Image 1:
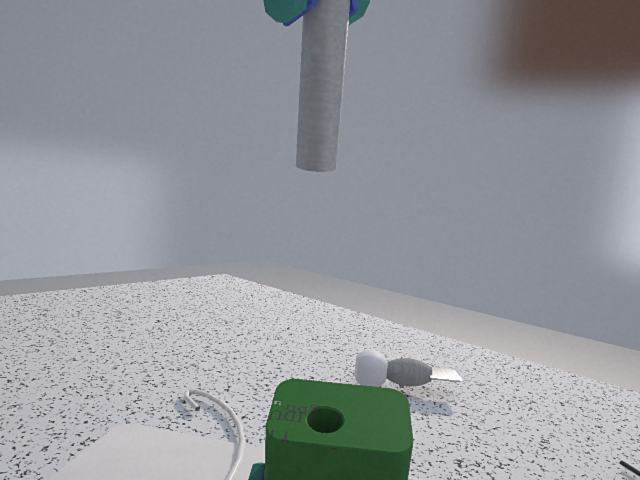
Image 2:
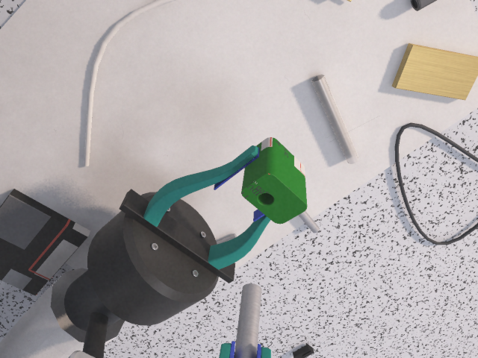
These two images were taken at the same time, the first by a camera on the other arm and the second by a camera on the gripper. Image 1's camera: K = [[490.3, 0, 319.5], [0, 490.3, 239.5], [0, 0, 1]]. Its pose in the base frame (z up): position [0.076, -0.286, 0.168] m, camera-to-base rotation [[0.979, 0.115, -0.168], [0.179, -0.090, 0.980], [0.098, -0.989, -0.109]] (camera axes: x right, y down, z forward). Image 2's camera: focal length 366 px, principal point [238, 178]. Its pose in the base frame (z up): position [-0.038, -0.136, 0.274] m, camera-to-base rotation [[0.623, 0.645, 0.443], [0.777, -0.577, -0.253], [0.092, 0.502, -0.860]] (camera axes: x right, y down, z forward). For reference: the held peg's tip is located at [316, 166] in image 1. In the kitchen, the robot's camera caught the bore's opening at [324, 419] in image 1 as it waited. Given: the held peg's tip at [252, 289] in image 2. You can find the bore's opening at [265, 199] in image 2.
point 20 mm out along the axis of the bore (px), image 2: [264, 227]
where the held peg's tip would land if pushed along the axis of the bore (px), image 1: [303, 415]
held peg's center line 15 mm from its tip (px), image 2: [248, 324]
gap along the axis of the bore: 58 mm
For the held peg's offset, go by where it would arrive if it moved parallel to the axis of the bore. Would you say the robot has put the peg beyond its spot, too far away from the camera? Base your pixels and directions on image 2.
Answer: No
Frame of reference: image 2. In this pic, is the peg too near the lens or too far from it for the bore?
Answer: Too near
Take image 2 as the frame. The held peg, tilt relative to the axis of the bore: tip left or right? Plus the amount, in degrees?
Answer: 1° right
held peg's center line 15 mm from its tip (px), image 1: [321, 83]
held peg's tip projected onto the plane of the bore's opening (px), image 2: [259, 193]
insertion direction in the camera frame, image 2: [0.10, -0.63, 0.77]
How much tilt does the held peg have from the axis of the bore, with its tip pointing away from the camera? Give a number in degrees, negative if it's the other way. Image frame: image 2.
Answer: -2
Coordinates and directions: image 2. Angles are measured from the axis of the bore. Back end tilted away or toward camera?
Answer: away
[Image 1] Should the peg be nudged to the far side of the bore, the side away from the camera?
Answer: No
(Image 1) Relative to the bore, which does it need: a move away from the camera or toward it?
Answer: toward
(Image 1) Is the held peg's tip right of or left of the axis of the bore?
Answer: left
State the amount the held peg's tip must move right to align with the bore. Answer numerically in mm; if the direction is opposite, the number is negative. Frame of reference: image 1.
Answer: 5
